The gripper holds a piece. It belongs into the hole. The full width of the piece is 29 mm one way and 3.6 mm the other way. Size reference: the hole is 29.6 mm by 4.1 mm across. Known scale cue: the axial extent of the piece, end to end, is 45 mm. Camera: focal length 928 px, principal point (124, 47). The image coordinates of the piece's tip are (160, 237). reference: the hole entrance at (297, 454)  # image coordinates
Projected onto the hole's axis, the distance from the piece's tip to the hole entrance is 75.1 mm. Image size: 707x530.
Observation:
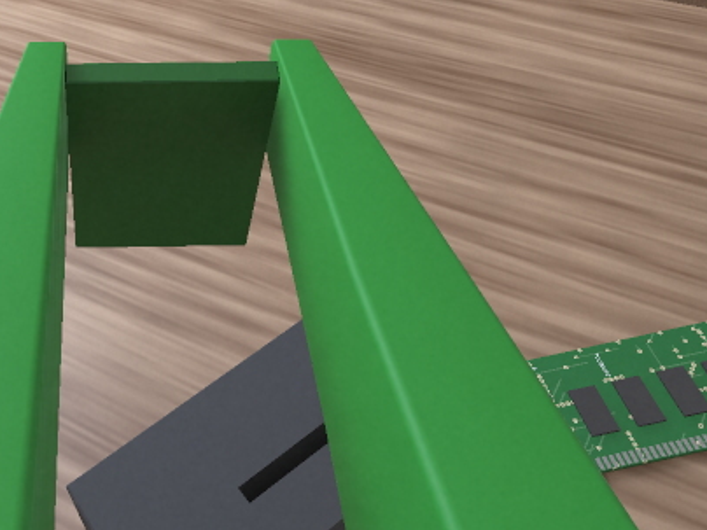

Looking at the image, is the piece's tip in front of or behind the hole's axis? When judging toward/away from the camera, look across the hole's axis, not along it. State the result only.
Behind
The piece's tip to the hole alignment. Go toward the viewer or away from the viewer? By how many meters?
Toward, 0.004 m
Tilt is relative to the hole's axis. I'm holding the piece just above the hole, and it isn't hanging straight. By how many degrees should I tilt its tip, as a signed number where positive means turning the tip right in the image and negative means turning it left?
9.6°
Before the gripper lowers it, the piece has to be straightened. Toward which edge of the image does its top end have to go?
Left
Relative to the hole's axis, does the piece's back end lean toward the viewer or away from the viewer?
Toward
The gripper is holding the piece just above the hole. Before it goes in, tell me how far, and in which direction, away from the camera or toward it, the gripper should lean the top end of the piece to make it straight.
9.9 degrees, away from the camera
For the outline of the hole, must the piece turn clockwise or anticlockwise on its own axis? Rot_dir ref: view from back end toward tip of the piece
Anticlockwise
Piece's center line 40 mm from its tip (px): (170, 93)
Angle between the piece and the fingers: 73.9°
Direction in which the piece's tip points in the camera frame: [-0.01, 0.66, 0.75]
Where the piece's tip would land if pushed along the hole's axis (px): (211, 449)
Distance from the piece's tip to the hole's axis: 0.019 m
